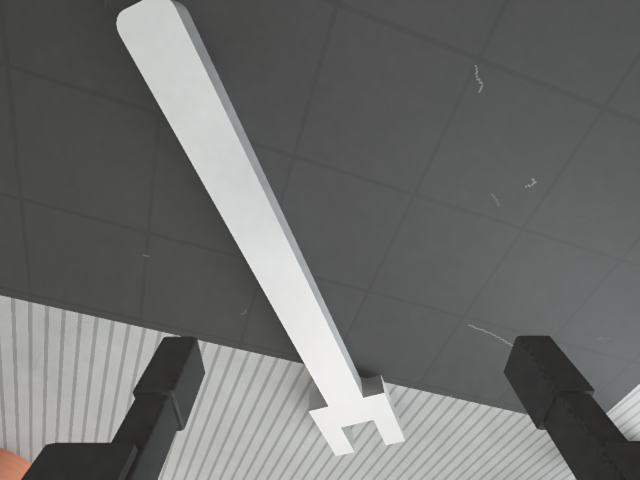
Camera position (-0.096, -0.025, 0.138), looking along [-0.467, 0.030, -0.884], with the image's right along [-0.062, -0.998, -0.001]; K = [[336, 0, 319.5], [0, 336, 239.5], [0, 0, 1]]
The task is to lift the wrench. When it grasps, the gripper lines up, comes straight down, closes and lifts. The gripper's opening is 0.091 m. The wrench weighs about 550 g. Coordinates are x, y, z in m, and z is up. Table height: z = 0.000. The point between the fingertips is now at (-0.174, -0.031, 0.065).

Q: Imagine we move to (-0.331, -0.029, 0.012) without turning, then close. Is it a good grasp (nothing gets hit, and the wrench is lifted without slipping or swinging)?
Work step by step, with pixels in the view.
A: Open fingertips: (278, 465) and (417, 465)
Their height above the table: 0.012 m
Way in: clear.
Between the pads: nothing. They close 0.006 m to the side of it.
Answer: No

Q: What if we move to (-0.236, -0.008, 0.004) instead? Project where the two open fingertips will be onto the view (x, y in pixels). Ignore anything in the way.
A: (221, 353) and (388, 352)

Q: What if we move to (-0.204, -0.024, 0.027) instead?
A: (229, 338) and (435, 338)

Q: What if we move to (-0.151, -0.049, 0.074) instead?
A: (244, 313) and (620, 311)
